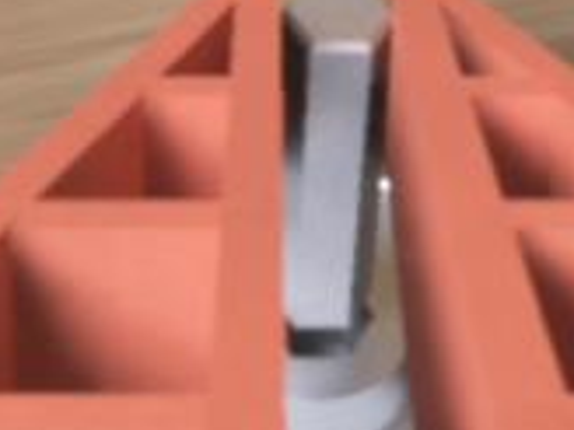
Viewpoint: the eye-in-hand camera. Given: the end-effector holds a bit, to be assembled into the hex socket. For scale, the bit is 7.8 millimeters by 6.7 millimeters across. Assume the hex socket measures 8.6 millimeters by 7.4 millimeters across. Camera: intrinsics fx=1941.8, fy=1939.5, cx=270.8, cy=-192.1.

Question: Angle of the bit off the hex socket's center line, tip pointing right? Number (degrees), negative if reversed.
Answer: -1

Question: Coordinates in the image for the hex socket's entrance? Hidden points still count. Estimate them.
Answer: (319, 316)

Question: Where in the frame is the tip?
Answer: (319, 292)

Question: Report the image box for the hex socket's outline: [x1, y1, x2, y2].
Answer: [266, 275, 372, 358]

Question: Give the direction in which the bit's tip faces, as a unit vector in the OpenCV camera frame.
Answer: [-0.03, 0.76, 0.65]

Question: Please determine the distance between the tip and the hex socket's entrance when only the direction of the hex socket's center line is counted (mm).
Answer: 2 mm

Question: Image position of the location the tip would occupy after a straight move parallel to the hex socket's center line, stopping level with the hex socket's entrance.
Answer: (319, 308)

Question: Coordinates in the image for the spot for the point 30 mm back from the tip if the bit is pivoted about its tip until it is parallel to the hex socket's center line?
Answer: (327, 24)

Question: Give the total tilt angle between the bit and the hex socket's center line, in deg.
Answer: 1°
